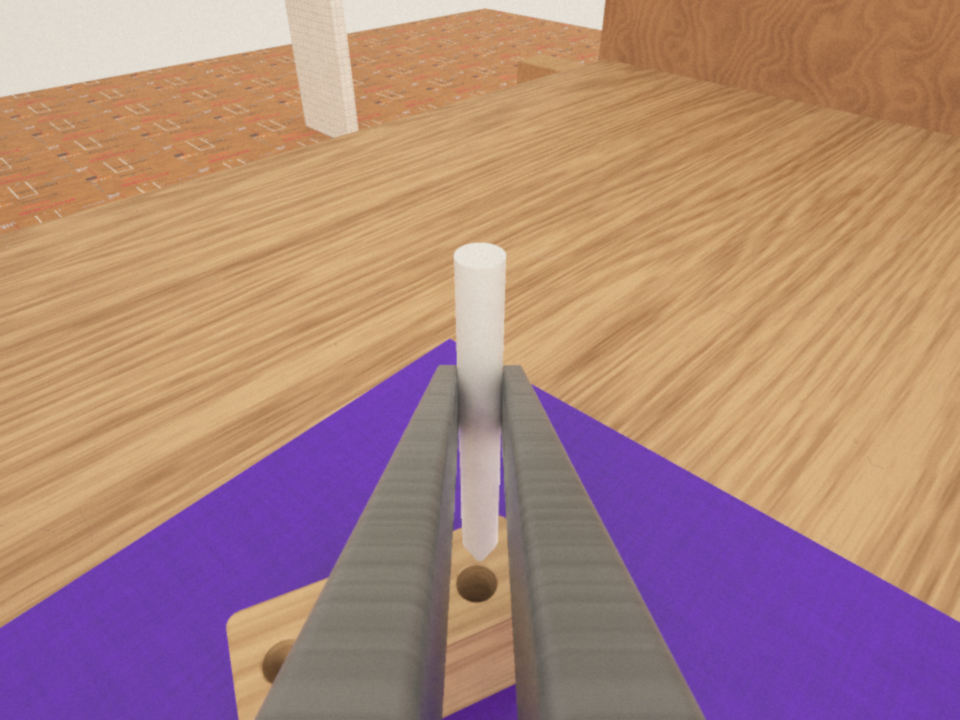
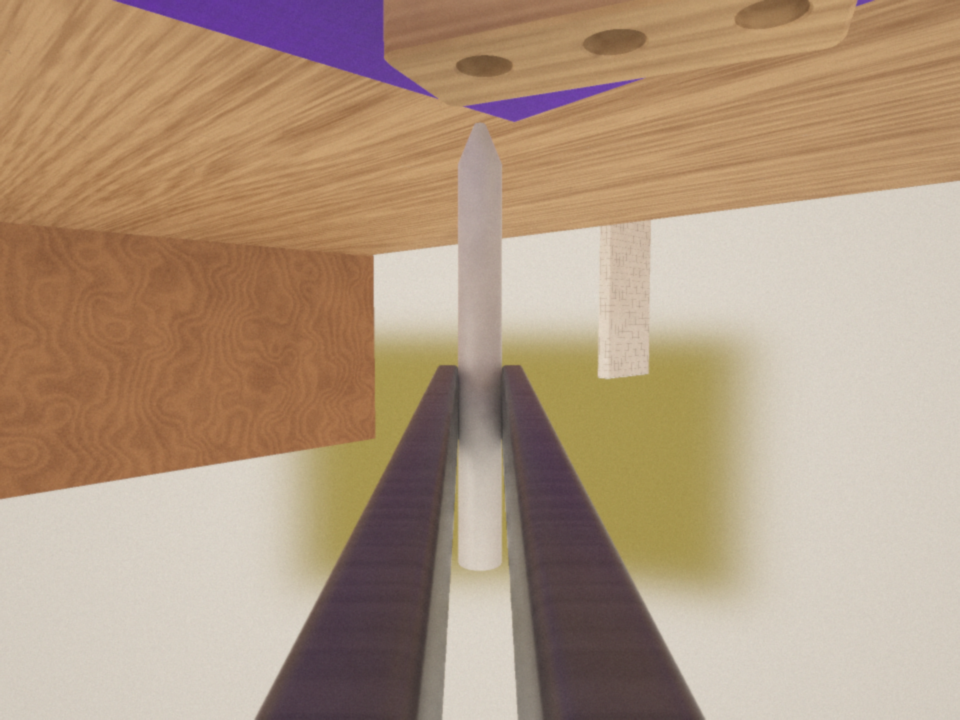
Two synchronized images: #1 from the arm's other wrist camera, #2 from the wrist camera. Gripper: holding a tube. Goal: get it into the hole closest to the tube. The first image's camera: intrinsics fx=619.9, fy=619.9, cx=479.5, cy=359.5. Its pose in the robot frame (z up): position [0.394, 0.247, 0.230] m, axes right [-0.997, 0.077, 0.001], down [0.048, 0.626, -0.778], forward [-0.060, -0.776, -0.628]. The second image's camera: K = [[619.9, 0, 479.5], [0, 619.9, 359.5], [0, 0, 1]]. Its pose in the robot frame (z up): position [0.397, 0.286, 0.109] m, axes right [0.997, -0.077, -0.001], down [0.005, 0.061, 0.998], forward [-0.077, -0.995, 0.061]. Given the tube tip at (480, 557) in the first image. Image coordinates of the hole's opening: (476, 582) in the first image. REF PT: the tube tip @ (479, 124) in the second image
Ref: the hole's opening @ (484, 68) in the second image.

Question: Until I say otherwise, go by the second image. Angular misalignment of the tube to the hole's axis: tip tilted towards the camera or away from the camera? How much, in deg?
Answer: 0.0°
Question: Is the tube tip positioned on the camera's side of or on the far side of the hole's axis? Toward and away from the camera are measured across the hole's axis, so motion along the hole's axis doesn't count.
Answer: far side
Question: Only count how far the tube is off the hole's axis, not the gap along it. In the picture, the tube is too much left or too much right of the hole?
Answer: Too much left
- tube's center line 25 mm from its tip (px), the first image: (480, 506)
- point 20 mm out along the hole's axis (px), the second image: (484, 155)
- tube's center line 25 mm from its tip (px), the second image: (479, 231)
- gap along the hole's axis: 12.6 mm
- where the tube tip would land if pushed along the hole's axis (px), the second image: (480, 69)
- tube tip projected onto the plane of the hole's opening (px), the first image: (479, 580)
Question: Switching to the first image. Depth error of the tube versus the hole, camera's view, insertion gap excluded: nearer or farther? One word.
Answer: farther
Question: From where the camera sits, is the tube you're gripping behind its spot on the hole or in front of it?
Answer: Behind
